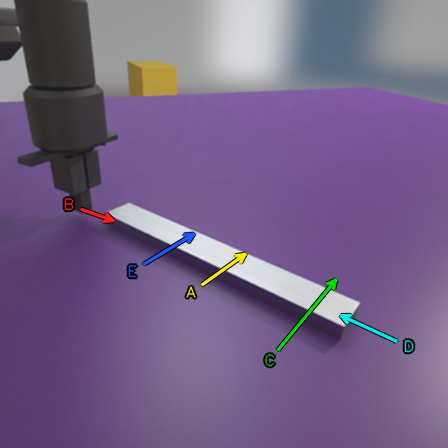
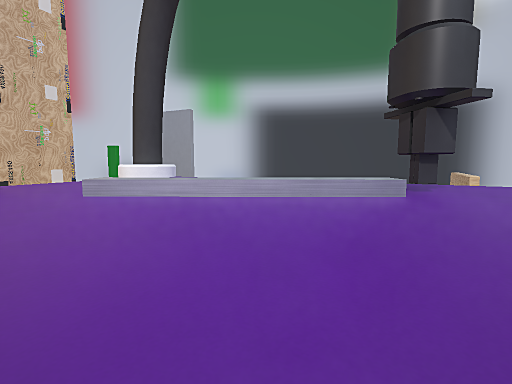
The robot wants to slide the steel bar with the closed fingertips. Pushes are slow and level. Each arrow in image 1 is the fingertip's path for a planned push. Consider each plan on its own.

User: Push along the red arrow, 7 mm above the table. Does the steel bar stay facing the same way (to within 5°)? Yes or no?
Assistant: Yes

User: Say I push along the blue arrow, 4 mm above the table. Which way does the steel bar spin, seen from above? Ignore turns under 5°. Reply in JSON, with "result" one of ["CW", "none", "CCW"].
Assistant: {"result": "CW"}
